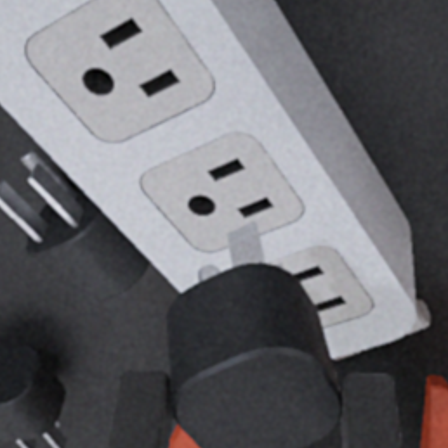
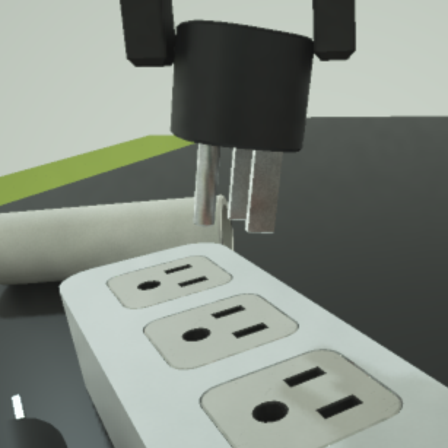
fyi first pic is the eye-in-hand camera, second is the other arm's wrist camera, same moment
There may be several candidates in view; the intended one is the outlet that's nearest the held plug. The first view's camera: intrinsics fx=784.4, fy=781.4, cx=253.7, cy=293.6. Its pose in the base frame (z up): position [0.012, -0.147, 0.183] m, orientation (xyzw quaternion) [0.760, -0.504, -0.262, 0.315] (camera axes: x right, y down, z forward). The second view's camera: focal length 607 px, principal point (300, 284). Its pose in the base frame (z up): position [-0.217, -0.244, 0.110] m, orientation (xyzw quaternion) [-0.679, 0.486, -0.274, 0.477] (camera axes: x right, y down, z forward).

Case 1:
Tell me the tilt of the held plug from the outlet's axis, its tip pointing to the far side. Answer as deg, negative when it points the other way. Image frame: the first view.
8
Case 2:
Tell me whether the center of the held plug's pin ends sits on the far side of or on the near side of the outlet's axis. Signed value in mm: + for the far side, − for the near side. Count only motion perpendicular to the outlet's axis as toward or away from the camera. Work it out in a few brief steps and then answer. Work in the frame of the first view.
The first view: tip at (233, 260), outlet at (222, 197)
The second view: tip at (228, 225), outlet at (219, 327)
Let g be the gap along the axis, d the offset away from the first view's camera, and s the offset to the right in the first view
s ≈ 4.5 mm
In the first view it looks 12.5 mm out along the axis: 0.66 g + 0.75 d - 0.01 s = 12.5
In the second view it looks 22.5 mm out along the axis: 0.9 g - 0.41 d - 0.15 s = 22.5
Solving: g = 23.8 mm, d = -4.2 mm
Answer: -4.2
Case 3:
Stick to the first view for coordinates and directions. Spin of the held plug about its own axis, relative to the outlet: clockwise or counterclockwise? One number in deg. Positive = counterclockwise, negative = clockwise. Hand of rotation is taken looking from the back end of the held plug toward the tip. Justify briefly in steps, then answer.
Across its tip, its midline runs from (199, 276) to (269, 243)
Matched to the outlet, that would run from (201, 278) to (267, 241)
So it's rolled about 5° clockwise
Answer: -5
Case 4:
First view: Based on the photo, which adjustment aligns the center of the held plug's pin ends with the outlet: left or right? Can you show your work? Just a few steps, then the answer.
Tip at (233, 260), outlet at (222, 197)
Gap along the axis ≈ 23.8 mm
Pushed straight in, it lands at (244, 185)
Its miss has a component of 19.6 px right
Scale that way ≈ 4.36 px/mm
Offset = 19.6 / 4.36 = 4.5 mm
Answer: Left
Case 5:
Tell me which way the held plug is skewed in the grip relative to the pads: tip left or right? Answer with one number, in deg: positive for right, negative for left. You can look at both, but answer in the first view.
-9
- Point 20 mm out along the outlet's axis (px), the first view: (212, 258)
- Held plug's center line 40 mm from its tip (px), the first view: (259, 407)
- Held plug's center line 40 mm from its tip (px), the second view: (245, 38)
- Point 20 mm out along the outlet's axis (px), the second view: (206, 248)
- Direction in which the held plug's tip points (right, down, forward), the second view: [-0.12, 0.95, 0.29]
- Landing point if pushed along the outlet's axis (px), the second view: (242, 318)
